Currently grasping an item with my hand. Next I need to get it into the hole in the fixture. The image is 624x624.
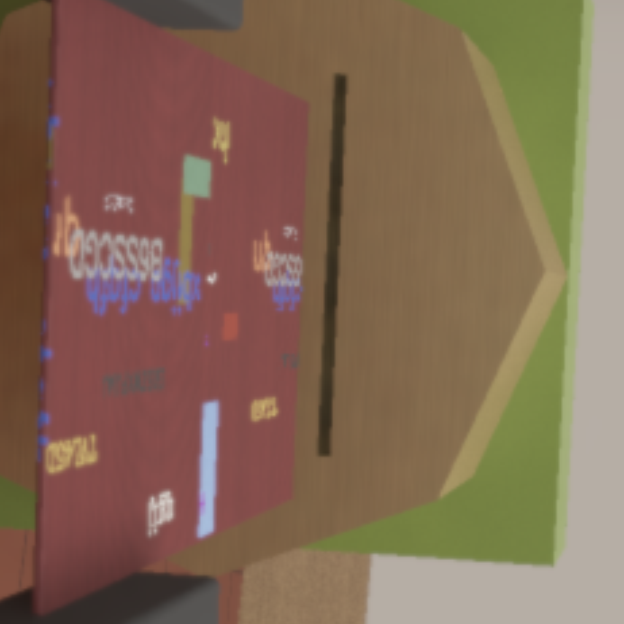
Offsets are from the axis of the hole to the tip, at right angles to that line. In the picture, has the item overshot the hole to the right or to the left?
It has overshot to the left.
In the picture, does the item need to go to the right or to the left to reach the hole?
It needs to go to the right.
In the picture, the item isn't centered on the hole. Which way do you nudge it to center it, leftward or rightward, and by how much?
Rightward, 1.7 mm
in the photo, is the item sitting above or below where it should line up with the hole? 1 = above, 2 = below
2
